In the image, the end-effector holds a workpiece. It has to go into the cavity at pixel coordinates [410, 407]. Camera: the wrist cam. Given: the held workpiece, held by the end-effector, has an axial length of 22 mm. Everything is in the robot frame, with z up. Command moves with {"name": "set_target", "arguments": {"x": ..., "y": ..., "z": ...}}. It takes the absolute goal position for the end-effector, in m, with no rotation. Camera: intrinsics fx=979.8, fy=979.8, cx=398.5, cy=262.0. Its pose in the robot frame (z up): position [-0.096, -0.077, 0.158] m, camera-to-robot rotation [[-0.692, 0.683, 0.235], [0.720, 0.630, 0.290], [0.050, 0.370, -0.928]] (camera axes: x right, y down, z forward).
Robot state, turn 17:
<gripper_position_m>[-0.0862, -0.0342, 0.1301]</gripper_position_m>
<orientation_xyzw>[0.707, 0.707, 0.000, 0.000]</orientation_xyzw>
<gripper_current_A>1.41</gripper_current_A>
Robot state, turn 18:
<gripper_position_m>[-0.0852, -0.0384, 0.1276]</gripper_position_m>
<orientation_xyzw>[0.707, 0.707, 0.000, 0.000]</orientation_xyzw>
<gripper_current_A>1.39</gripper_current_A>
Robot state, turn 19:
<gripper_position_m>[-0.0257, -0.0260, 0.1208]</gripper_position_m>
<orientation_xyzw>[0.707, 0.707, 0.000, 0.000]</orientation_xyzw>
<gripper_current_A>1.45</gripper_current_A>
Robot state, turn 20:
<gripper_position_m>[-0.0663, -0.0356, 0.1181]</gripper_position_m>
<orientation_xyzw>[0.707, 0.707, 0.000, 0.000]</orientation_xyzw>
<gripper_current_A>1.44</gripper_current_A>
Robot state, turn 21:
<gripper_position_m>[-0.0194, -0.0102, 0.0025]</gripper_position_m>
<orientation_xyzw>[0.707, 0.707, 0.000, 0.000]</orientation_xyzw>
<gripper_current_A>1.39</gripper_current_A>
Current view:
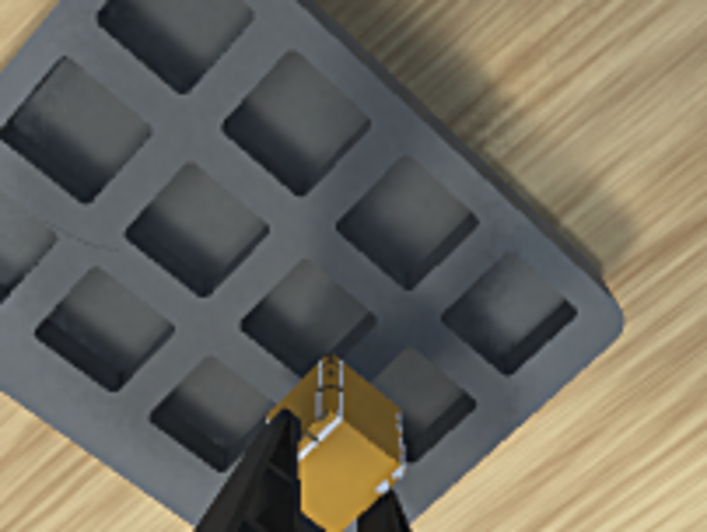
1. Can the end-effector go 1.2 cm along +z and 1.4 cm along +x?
{"name": "set_target", "arguments": {"x": -0.0054, "y": -0.0102, "z": 0.0145}}
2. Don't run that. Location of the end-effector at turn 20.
[-0.0663, -0.0356, 0.1181]
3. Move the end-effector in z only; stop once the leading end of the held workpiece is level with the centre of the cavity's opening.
{"name": "set_target", "arguments": {"x": -0.0194, "y": -0.0102, "z": -0.0063}}
